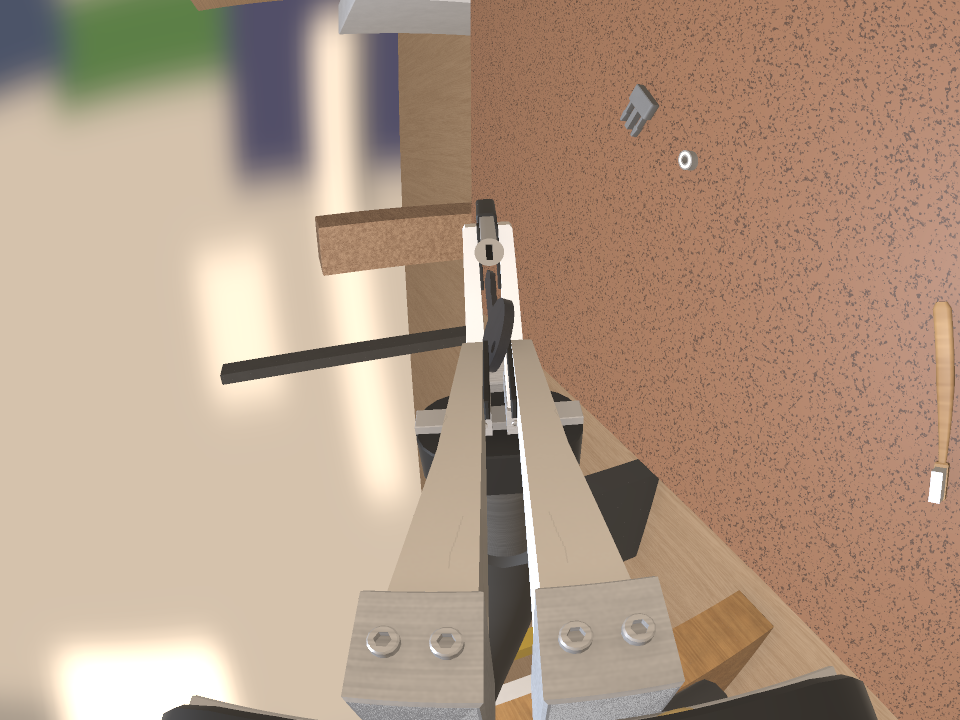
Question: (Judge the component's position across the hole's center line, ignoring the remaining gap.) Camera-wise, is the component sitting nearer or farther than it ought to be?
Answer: farther

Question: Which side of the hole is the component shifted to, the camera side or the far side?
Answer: The far side, 4.2 mm.

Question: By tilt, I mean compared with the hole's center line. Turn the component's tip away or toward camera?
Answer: away

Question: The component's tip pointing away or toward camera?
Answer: toward

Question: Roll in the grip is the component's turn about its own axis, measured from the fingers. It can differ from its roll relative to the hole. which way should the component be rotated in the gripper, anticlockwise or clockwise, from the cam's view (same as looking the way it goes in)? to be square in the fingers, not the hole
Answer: anticlockwise

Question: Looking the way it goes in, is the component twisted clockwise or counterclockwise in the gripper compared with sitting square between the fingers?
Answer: It's twisted clockwise in the gripper.

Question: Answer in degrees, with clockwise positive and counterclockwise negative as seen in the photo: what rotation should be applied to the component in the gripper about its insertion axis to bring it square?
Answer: -22°

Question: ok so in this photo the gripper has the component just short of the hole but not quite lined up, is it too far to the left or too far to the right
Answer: too far to the left

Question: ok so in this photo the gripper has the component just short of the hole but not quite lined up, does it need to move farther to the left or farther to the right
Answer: farther to the right

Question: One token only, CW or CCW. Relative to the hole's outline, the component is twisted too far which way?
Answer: CW

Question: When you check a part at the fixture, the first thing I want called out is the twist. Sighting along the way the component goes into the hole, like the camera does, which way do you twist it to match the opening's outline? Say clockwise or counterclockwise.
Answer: counterclockwise

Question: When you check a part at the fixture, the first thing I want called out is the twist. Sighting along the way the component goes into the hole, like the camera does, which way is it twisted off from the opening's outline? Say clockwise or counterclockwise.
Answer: clockwise
